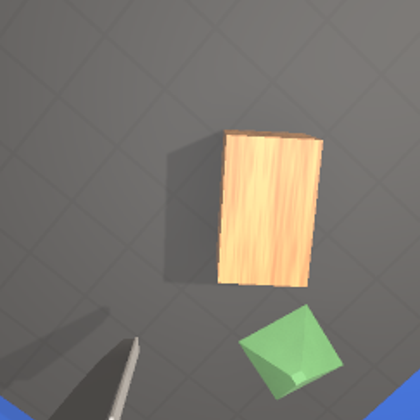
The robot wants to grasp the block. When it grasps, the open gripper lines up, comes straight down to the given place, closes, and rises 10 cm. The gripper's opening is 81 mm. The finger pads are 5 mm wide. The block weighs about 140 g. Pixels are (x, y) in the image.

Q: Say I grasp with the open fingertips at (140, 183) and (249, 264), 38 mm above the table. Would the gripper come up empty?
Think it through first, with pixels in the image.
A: Way in: a finger hits the block at (255, 272).
Answer: Yes.
